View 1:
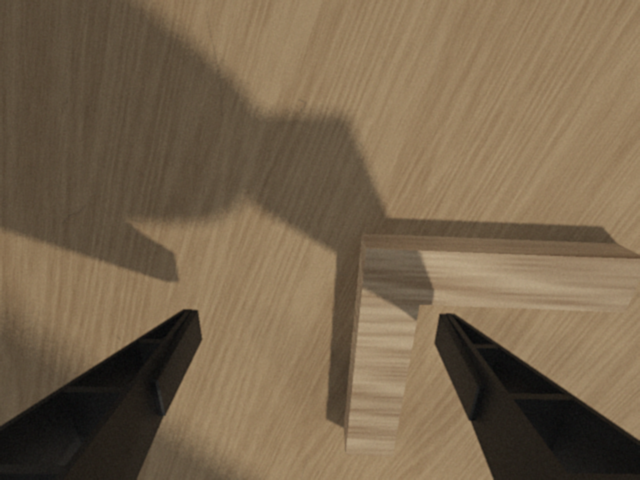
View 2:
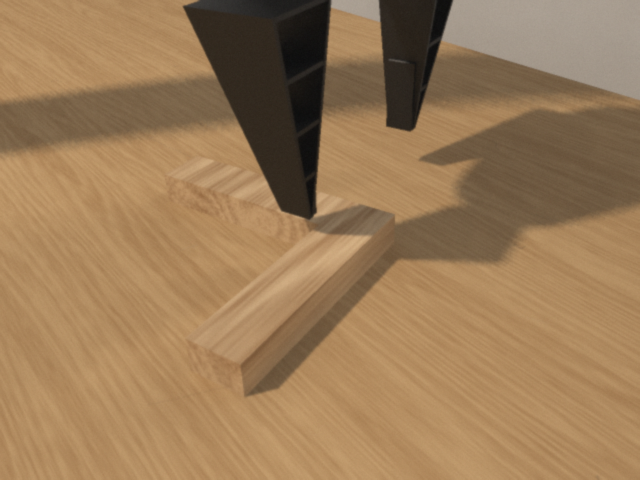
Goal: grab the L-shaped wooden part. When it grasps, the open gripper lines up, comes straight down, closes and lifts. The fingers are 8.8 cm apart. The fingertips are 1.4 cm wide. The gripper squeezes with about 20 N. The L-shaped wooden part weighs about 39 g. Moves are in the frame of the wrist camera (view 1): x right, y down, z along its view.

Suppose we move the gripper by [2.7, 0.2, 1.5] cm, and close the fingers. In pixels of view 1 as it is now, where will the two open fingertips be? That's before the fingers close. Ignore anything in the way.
[277, 320] and [489, 324]

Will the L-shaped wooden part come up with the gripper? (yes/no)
yes
